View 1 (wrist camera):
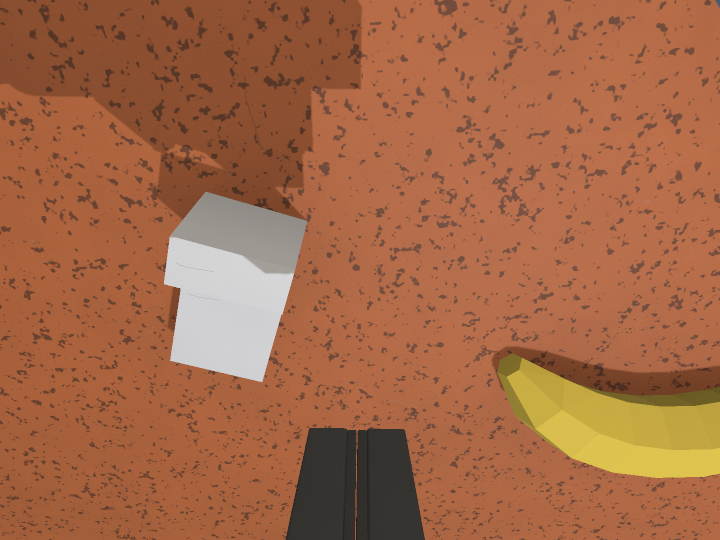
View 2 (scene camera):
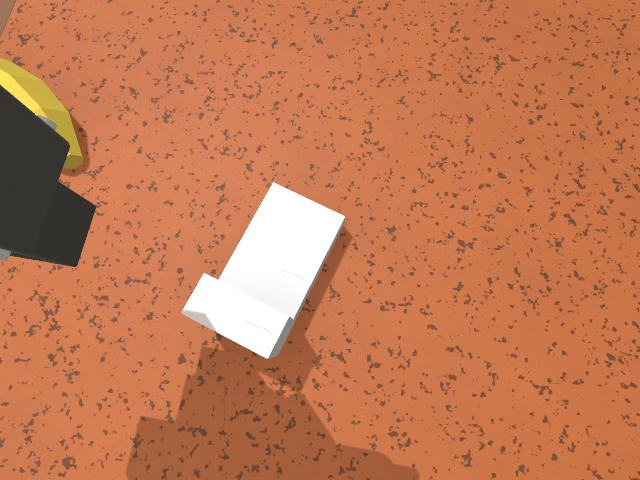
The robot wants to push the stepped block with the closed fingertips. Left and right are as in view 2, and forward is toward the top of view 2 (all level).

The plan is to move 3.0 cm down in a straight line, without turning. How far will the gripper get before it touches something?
All the way
